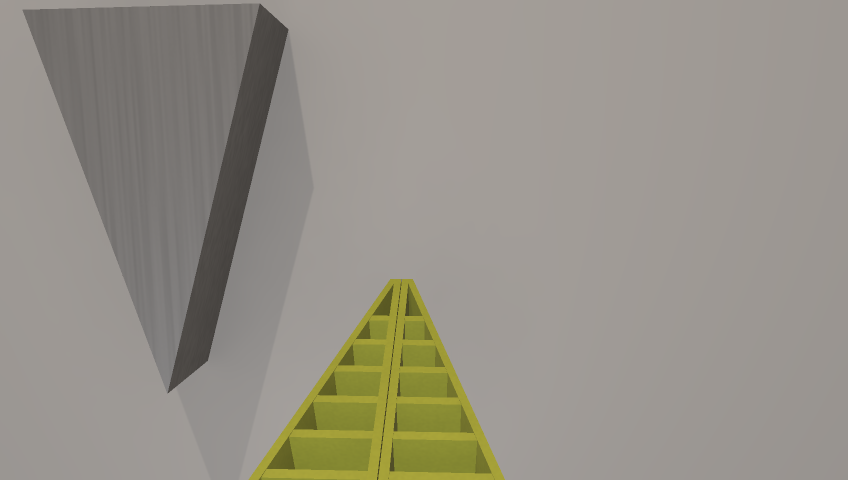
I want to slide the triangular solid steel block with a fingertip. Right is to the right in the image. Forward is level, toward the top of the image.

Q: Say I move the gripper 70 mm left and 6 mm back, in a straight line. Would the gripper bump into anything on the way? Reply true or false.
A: true
